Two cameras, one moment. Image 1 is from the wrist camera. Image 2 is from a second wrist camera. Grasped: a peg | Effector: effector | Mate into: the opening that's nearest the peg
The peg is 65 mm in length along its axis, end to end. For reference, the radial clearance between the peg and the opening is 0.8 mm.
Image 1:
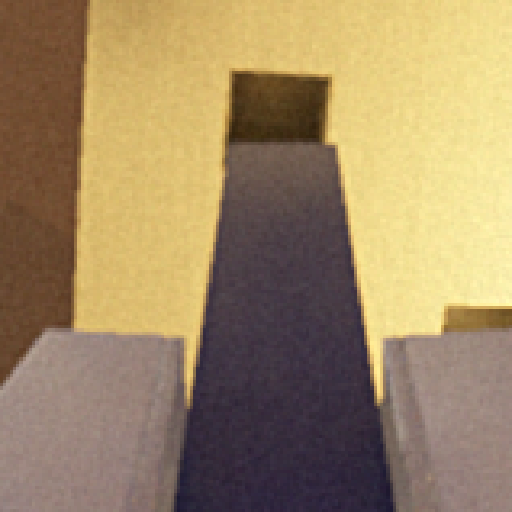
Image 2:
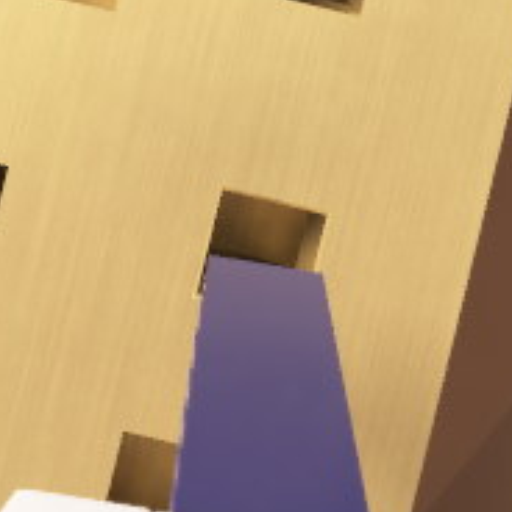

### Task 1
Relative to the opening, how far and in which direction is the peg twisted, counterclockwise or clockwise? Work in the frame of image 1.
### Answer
It's twisted 5° counterclockwise.

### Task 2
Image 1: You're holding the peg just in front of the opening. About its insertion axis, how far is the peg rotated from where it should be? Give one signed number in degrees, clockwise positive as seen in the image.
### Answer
-5°

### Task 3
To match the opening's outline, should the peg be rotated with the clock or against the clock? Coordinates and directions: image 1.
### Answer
with

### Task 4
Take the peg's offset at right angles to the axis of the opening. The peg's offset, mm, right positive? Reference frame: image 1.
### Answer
0.8 mm

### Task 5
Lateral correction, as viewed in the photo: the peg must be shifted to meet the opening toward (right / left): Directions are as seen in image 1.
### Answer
Left
